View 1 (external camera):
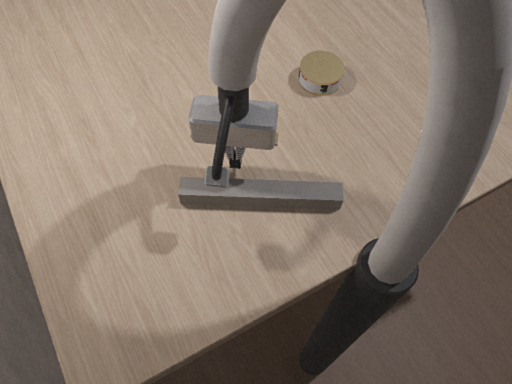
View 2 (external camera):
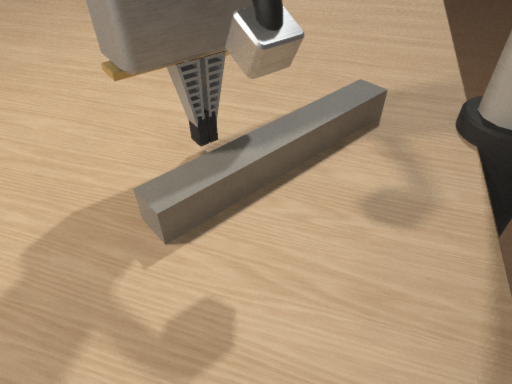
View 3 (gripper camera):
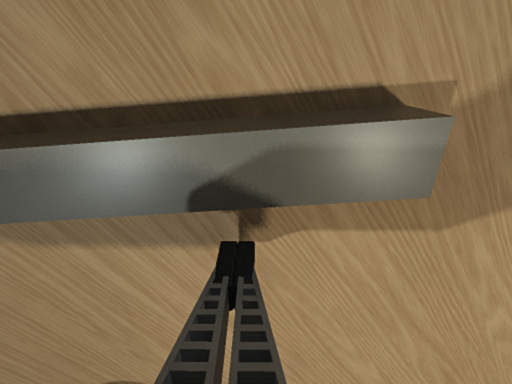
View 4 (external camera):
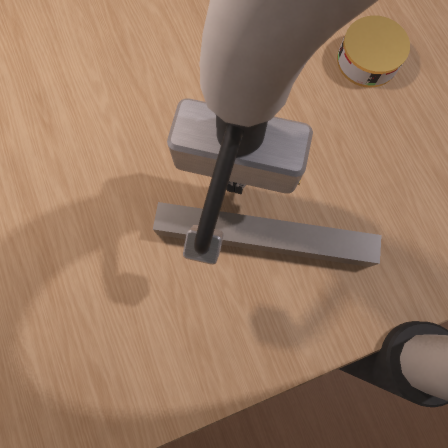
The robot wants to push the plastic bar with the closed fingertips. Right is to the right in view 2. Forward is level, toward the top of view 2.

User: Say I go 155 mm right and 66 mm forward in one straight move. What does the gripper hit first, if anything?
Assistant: The plastic bar
